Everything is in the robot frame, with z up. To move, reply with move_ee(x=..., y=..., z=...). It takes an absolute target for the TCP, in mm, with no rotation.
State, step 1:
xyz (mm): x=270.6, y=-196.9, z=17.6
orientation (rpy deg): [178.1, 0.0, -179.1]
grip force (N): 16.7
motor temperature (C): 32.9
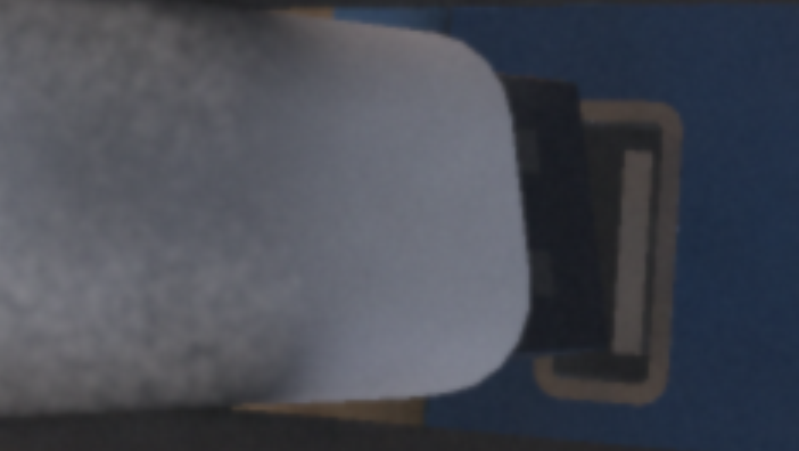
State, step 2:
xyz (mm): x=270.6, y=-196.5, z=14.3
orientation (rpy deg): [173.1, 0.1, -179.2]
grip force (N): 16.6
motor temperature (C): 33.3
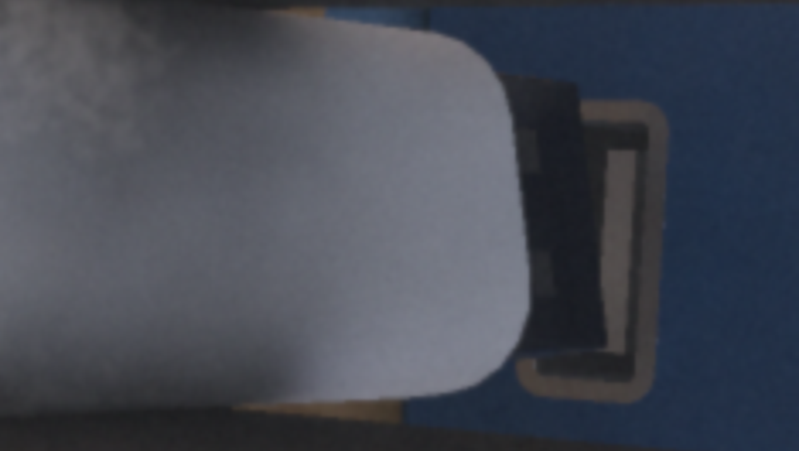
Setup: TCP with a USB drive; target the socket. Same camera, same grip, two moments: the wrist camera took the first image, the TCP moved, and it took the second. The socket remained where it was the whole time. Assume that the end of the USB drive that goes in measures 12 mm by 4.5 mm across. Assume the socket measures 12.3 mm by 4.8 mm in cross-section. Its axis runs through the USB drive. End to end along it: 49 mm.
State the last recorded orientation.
[173.1, 0.1, -179.2]

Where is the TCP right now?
x=270.6, y=-196.5, z=14.3

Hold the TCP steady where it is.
move_ee(x=270.6, y=-196.5, z=14.3)
